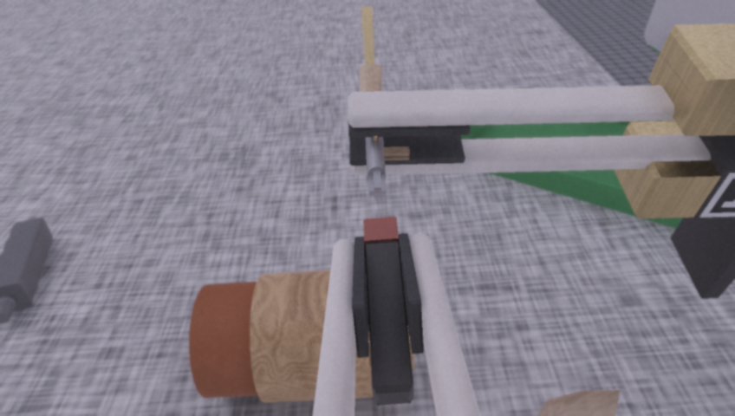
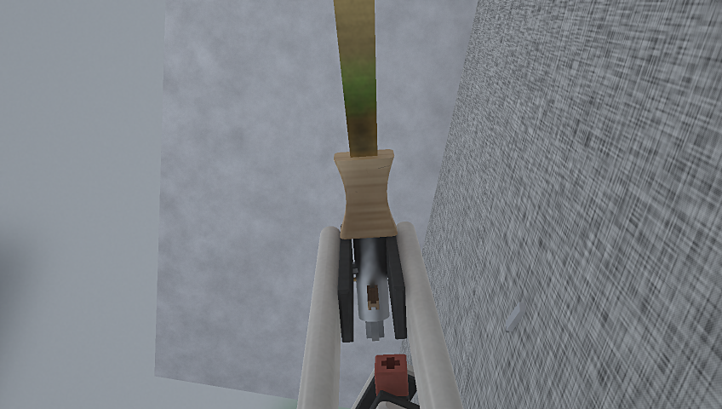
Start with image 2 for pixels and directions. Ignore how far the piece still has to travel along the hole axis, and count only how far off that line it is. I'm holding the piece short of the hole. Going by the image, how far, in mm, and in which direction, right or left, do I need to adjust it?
2.7 mm, right
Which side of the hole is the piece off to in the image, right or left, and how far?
Left, 2.7 mm
